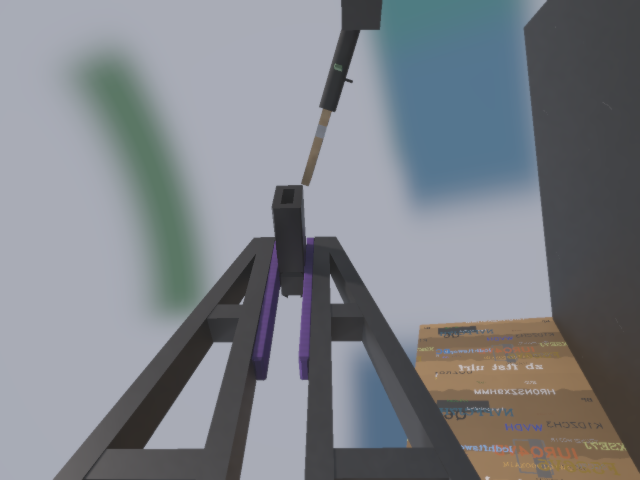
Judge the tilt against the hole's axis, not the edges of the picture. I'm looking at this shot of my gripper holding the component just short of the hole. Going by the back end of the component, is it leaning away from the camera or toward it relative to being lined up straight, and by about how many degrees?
Away from the camera, 13°
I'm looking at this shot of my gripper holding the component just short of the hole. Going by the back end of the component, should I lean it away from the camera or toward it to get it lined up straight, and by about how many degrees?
Toward the camera, 13°
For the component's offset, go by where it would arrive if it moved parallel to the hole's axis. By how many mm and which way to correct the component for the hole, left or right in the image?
3.7 mm left
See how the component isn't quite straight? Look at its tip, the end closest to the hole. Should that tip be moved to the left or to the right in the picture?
Right
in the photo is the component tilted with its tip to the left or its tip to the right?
left
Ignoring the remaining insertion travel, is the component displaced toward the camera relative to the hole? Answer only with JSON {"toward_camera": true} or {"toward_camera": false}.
{"toward_camera": false}
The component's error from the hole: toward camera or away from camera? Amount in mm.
Away from camera, 3.3 mm.
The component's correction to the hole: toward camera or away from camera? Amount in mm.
Toward camera, 3.3 mm.
